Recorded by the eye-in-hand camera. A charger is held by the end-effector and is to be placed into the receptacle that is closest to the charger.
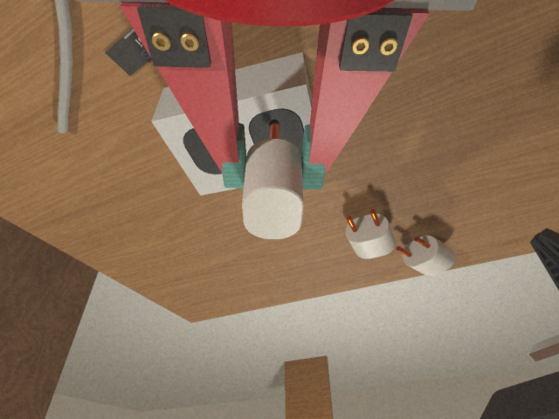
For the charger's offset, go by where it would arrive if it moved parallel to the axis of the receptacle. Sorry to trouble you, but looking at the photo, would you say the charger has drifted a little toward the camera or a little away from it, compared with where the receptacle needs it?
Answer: toward

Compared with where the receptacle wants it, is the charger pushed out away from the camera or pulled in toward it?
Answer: Pulled in

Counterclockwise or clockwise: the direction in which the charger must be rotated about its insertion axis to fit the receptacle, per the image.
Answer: counterclockwise

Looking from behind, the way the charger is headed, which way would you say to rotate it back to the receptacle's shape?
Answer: Counterclockwise.

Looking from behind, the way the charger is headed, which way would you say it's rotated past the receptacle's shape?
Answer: Clockwise.

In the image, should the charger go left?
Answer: No

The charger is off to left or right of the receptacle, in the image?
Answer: Left

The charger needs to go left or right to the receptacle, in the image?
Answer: Right
